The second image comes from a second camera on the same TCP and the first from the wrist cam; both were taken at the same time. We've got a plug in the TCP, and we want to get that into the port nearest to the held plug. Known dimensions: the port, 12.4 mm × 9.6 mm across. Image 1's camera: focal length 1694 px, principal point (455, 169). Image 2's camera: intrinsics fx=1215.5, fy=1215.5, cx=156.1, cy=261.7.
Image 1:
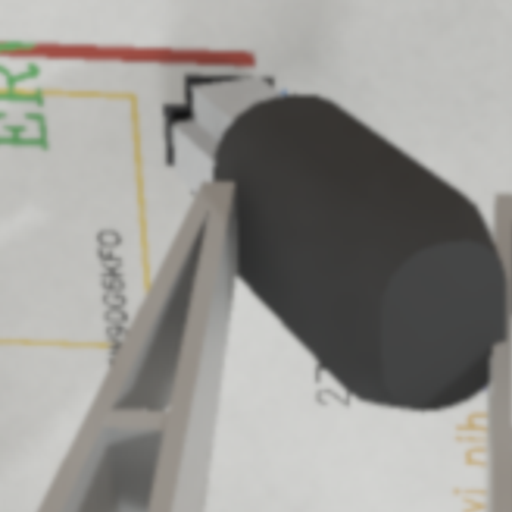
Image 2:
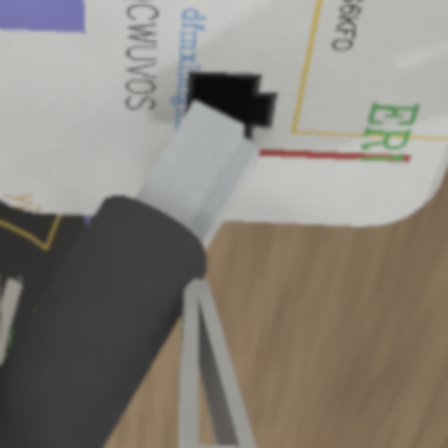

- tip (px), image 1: (228, 139)
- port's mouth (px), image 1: (231, 137)
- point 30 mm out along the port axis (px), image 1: (183, 325)
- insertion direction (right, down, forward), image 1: [0.02, -0.53, 0.85]
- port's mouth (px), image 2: (221, 108)
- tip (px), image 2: (219, 133)
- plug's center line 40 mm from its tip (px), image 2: (48, 415)
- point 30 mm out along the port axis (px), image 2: (219, 326)
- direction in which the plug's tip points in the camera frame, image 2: [0.50, -0.82, 0.27]
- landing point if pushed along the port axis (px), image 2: (219, 115)
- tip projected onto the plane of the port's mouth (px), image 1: (232, 125)

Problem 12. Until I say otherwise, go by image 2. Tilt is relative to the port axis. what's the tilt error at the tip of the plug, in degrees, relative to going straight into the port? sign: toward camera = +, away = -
+11°

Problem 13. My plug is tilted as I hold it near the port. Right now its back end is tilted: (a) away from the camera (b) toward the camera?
a

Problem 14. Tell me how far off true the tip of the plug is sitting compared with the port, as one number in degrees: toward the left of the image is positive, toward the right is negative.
-28°

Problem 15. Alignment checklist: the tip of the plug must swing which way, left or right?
left

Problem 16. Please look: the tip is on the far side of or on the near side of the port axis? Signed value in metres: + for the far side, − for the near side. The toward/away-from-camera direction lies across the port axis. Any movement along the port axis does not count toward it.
0.0014

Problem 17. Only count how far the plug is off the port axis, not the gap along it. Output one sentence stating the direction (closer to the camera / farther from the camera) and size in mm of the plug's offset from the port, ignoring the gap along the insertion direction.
The plug is 1.4 mm farther from the camera.

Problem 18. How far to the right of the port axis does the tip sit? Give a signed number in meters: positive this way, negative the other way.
-0.0002
